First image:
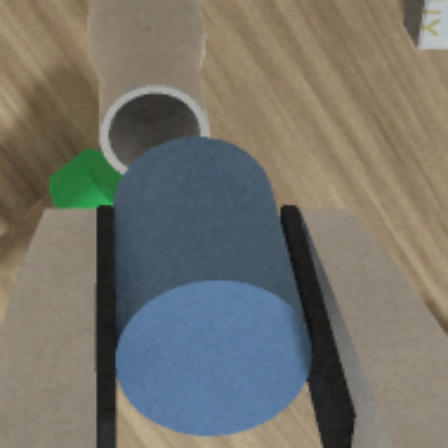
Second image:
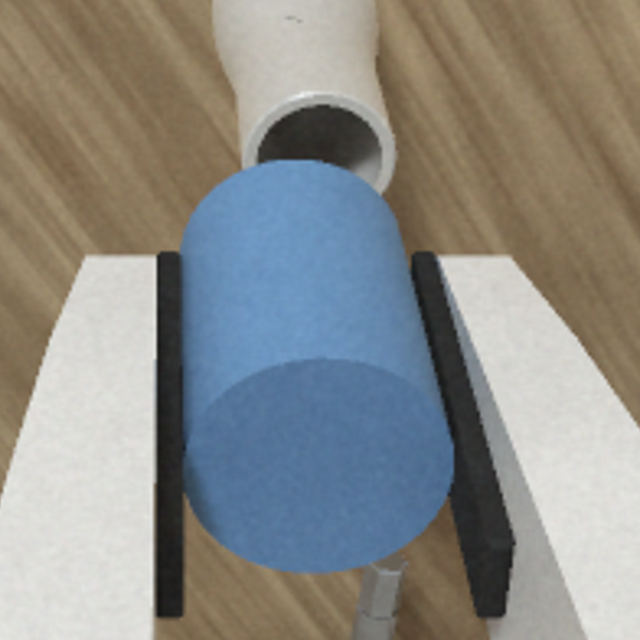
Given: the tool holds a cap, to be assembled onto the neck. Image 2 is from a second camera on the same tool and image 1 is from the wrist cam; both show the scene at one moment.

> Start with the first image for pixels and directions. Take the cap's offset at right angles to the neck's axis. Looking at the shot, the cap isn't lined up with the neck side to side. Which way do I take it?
Left
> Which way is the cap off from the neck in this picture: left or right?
right
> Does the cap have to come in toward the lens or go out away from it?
in
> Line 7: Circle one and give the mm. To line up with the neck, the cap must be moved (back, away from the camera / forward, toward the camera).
Forward, toward the camera, 1 mm
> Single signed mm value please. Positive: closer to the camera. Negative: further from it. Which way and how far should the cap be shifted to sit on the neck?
1
